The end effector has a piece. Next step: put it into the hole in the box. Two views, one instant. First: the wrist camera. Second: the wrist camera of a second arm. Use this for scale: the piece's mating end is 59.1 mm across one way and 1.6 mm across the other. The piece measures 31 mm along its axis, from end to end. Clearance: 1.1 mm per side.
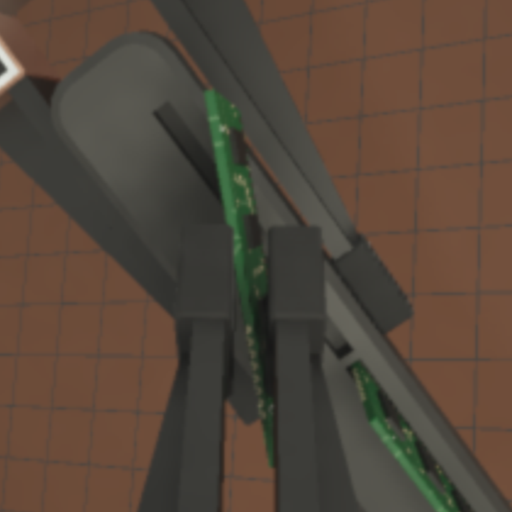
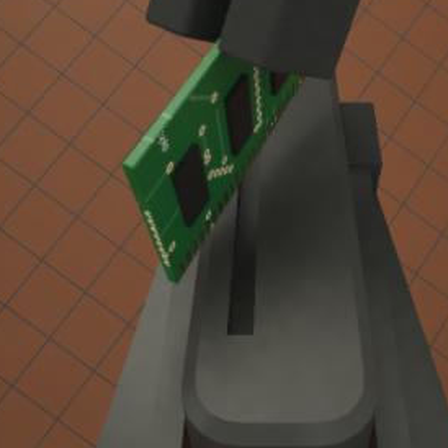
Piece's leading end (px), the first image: [262, 269]
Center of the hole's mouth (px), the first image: [257, 236]
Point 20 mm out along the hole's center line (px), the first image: [259, 264]
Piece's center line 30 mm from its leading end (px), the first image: [242, 282]
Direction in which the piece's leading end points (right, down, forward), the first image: [0.12, -0.12, 0.98]
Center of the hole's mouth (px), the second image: [248, 188]
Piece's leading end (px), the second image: [259, 144]
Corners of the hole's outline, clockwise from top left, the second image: [245, 93], [262, 93], [253, 335], [226, 335]
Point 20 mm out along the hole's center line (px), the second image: [244, 96]
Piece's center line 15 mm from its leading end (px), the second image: [255, 87]
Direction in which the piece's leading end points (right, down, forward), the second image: [0.02, 0.59, 0.81]
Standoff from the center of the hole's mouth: 6.7 mm
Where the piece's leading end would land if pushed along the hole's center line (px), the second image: [260, 172]
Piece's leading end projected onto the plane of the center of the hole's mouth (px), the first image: [262, 259]
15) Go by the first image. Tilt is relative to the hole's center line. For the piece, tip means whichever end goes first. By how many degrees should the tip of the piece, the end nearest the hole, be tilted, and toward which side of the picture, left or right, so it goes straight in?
7° to the left
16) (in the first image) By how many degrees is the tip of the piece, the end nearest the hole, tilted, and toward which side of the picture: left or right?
7° to the right
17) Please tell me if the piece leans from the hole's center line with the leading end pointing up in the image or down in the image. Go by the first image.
Down
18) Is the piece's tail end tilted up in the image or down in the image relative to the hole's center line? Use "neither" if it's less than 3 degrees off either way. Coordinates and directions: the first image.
Up
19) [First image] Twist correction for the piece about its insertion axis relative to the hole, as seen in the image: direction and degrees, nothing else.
counterclockwise 26°
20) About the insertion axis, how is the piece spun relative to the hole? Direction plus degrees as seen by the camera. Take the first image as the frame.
CW 26°
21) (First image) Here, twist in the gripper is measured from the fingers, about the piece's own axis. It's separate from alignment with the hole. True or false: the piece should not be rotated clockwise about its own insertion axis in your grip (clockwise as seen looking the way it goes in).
False
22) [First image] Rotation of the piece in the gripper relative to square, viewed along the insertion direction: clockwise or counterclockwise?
Counterclockwise
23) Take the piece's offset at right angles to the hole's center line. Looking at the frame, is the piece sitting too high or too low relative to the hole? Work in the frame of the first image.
Too low
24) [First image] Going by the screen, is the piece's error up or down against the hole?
The error is down on the screen.
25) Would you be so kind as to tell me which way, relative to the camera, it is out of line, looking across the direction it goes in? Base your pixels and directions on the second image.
Away from the camera
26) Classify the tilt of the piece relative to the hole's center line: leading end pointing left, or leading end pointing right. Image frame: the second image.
Right
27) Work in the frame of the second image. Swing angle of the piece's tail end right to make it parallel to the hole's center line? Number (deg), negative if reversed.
2
